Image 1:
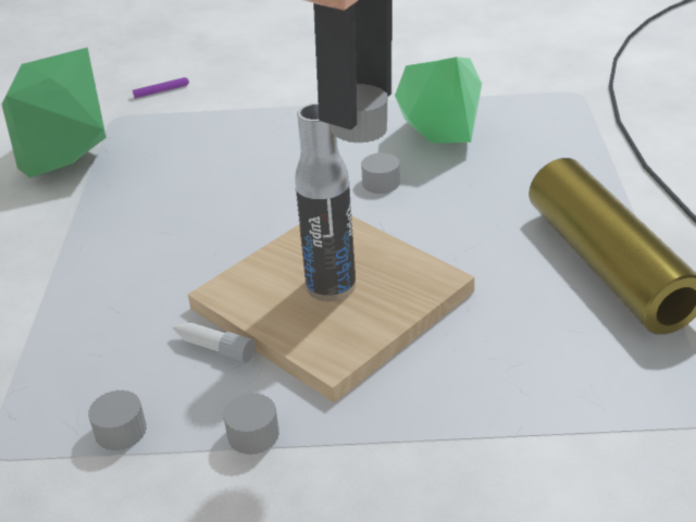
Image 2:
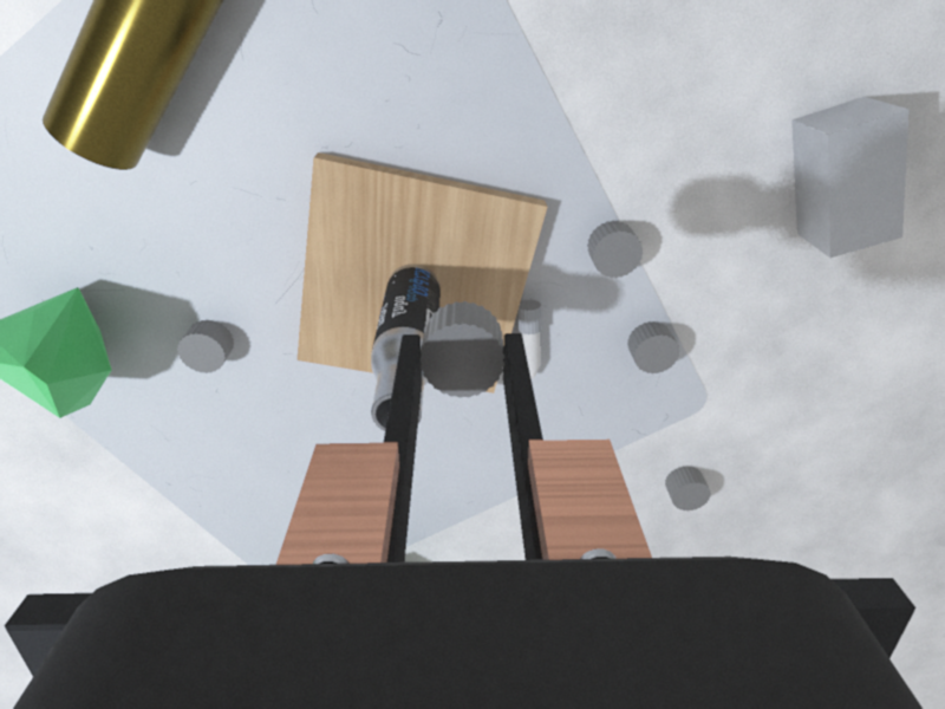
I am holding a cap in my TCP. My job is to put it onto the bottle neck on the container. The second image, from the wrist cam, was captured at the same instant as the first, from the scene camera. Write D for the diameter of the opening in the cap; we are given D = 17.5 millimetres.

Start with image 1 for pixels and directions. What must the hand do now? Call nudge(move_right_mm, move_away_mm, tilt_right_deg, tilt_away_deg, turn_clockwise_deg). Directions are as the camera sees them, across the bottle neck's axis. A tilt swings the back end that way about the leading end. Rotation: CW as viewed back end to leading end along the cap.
nudge(-17.5, 38.8, -3, 0, 0)
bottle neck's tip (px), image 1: (315, 111)
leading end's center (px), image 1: (359, 128)
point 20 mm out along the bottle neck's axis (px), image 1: (312, 70)
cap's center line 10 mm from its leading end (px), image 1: (359, 106)
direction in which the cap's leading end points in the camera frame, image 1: [0.00, 0.80, 0.60]
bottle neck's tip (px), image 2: (396, 414)
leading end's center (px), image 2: (463, 337)
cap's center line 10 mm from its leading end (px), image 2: (462, 354)
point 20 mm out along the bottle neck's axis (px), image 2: (390, 454)
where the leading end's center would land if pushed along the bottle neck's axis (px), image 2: (462, 317)
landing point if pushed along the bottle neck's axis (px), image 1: (360, 154)
